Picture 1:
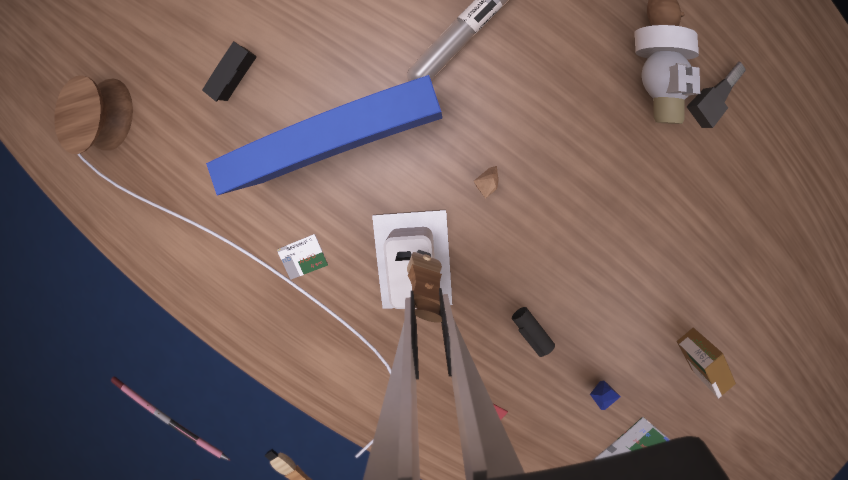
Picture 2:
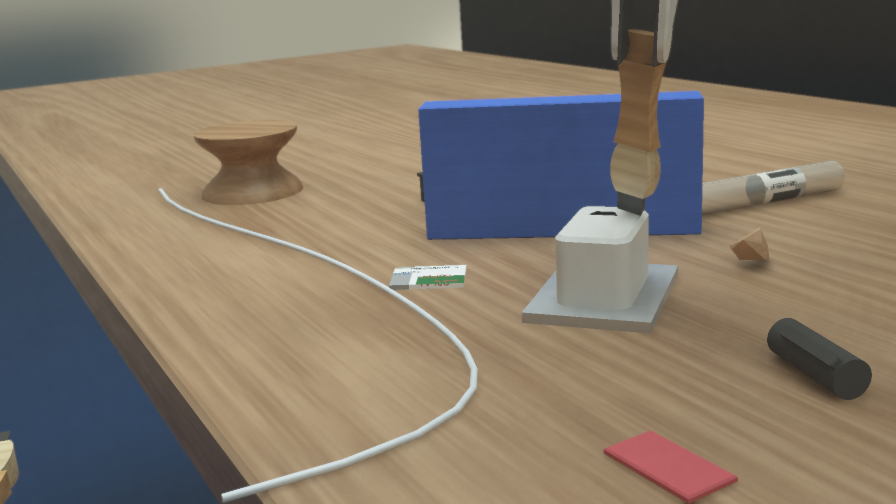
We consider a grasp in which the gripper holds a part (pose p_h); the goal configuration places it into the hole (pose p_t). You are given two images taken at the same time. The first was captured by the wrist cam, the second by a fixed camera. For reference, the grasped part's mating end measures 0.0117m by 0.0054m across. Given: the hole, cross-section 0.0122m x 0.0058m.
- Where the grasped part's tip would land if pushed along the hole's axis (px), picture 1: [423, 254]
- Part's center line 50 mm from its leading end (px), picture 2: [639, 88]
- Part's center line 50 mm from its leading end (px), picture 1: [426, 293]
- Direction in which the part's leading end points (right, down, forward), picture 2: [0.03, 0.90, 0.43]
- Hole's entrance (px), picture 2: [604, 213]

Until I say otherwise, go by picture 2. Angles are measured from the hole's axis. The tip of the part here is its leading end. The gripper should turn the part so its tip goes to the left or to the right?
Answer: So the tip goes to the right.

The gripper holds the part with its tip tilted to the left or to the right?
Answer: The tip is tilted to the left.
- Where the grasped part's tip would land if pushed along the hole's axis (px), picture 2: [632, 214]
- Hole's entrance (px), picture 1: [404, 256]
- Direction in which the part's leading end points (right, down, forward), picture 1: [-0.04, -0.35, 0.94]

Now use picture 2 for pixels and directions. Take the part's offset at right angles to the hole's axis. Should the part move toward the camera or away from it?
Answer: away

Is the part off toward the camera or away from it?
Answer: toward

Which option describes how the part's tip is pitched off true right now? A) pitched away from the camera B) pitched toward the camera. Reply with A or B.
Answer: A
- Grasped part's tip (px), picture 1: [423, 255]
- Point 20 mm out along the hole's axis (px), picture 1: [400, 265]
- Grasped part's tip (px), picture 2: [632, 210]

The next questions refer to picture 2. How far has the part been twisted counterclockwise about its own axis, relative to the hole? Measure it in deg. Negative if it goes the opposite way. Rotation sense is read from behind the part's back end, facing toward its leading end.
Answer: -25.0
